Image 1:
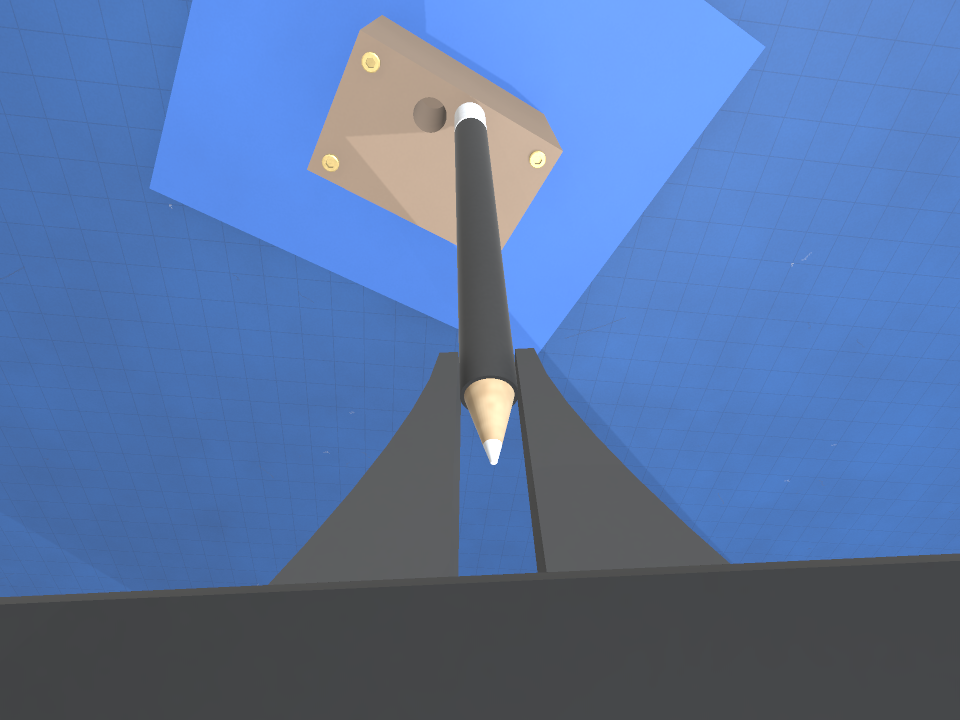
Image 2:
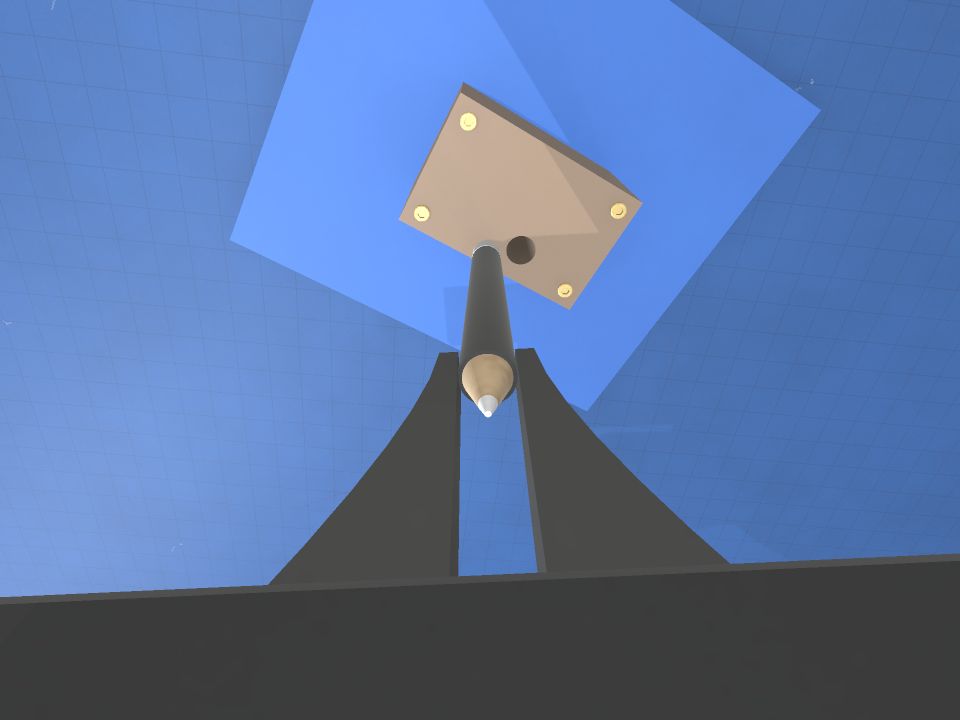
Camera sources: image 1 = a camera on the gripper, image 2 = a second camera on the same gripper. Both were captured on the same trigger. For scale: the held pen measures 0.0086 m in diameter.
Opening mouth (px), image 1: (429,115)
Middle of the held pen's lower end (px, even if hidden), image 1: (469,116)
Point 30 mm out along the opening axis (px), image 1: (423,143)
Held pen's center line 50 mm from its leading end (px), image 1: (476,207)
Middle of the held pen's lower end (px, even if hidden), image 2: (486,253)
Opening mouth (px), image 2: (520,250)
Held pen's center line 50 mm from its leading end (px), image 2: (486,290)
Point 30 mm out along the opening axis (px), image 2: (528,285)
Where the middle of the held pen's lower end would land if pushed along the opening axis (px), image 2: (486,250)
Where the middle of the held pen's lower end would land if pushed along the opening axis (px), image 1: (469,114)
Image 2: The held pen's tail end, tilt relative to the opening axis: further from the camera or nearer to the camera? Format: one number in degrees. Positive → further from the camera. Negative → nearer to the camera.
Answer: -9.0
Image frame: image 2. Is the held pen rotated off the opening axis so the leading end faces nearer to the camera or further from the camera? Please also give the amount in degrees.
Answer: Further, 9.0°
